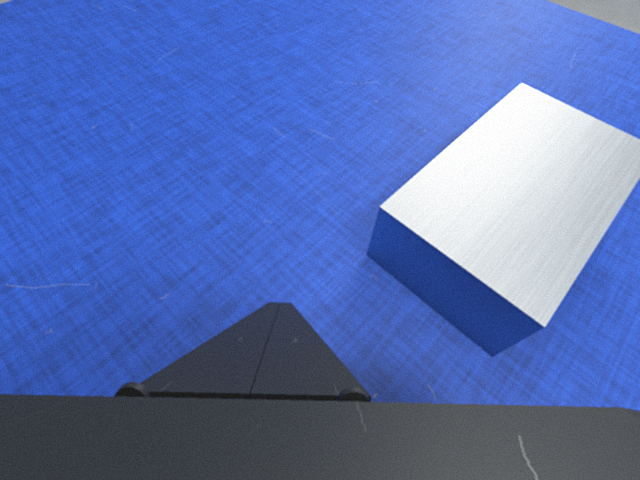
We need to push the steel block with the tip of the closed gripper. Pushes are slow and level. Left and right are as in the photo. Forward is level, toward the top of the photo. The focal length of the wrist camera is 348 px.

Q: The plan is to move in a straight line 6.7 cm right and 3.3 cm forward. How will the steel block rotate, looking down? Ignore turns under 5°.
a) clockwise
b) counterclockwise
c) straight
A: c

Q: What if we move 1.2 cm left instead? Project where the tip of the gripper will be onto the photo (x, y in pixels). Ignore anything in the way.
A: (243, 315)
